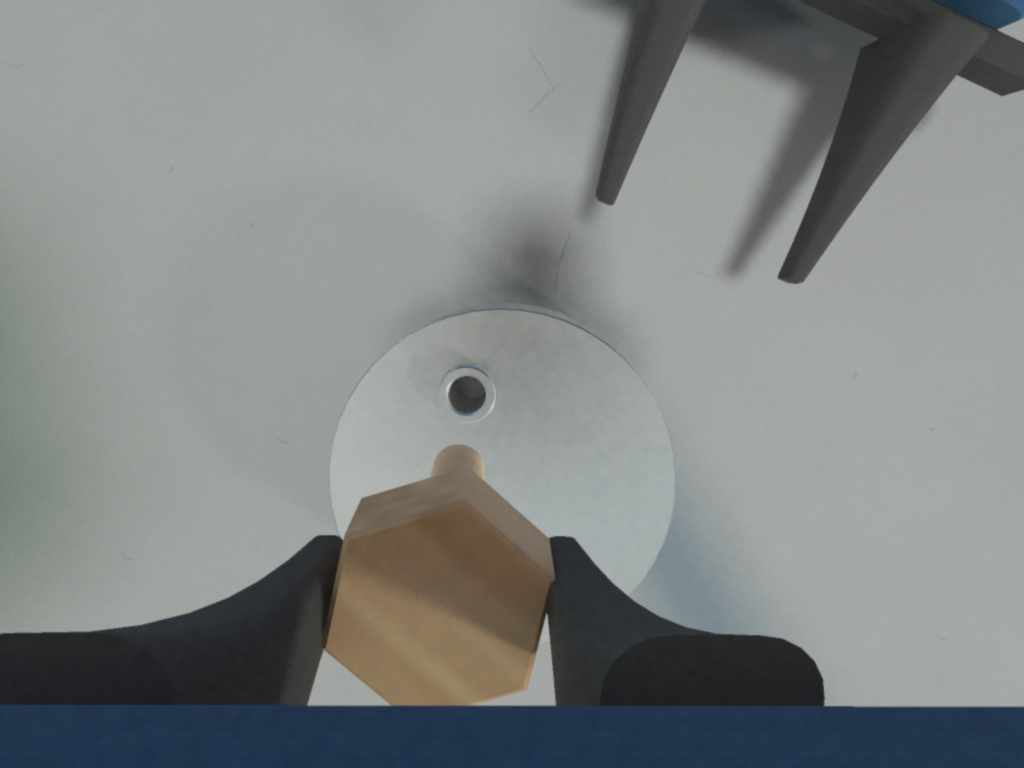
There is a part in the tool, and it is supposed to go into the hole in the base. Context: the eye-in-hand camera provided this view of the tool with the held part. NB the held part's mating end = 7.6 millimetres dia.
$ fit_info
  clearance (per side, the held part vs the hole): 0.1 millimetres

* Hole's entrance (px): (466, 395)
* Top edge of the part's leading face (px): (458, 444)
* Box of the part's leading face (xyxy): [432, 444, 484, 494]
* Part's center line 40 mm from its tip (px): (442, 580)
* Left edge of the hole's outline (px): (447, 395)
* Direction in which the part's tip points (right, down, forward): [-0.02, -0.19, 0.98]

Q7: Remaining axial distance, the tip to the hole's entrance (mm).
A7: Can't tell exactly from nearly end-on: probably 48 to 68 mm. A look from the side would help.
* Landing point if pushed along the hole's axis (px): (480, 409)
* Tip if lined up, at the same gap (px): (439, 448)
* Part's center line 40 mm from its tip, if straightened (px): (426, 557)

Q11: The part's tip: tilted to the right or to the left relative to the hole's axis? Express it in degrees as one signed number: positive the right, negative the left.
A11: -2

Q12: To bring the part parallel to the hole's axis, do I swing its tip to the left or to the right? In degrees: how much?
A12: Right, 2°

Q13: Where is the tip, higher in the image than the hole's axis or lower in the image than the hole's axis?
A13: Lower

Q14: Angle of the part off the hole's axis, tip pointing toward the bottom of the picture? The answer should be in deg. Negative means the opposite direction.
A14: -4
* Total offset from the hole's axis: 4.2 mm
